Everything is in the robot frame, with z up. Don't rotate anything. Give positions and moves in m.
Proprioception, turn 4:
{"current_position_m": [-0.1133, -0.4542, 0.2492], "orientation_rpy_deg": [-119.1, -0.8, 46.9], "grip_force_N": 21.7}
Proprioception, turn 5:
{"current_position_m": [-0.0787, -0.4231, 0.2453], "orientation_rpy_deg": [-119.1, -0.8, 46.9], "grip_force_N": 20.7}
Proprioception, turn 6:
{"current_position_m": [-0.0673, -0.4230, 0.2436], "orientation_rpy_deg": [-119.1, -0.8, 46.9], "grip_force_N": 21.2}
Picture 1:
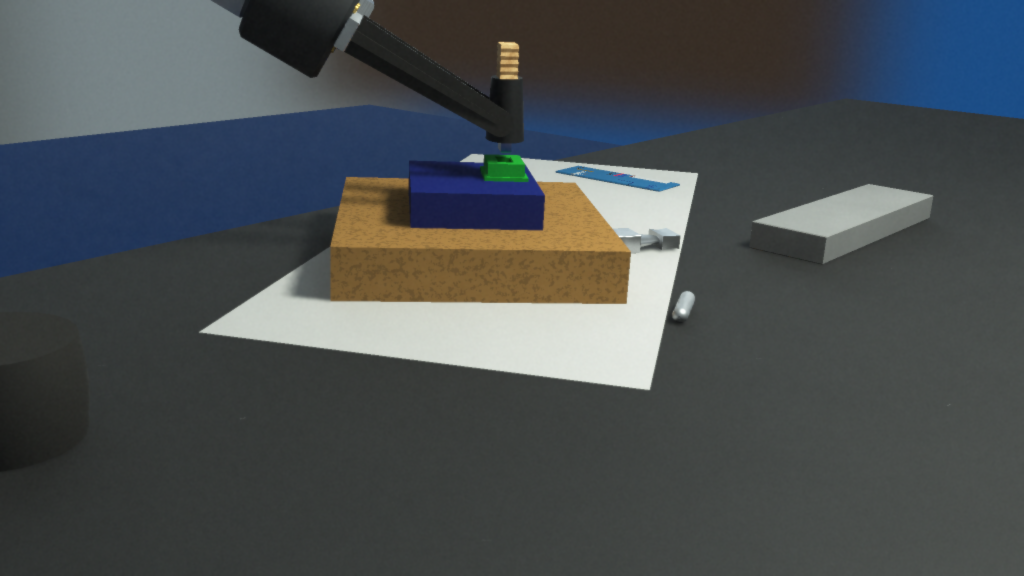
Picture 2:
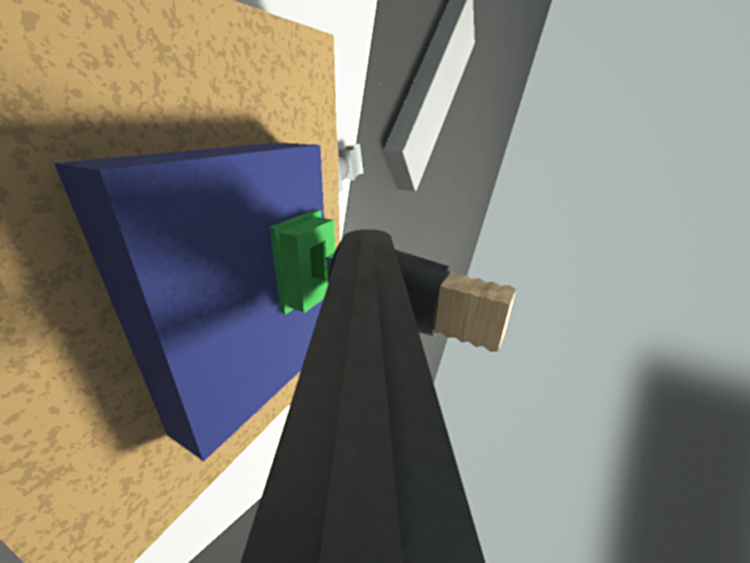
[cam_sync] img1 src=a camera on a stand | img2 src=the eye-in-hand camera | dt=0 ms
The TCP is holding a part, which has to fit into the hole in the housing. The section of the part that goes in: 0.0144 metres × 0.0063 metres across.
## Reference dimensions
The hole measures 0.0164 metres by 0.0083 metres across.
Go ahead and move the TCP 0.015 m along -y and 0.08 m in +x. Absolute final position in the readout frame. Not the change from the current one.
[0.0127, -0.4380, 0.2436]
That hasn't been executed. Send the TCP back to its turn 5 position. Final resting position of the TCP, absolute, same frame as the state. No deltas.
[-0.0787, -0.4231, 0.2453]
